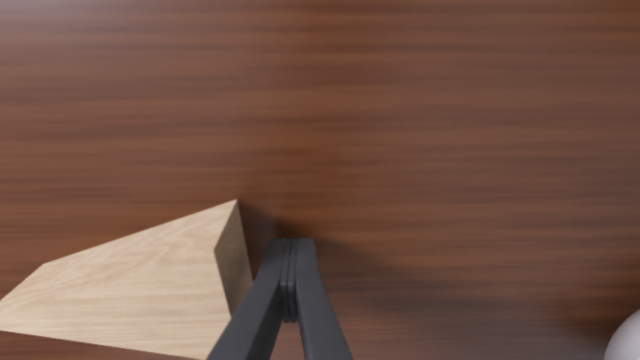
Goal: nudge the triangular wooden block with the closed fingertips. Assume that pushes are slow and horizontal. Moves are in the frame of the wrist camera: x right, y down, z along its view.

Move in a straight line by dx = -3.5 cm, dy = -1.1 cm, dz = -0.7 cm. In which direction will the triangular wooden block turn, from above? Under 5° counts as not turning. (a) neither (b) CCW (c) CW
b
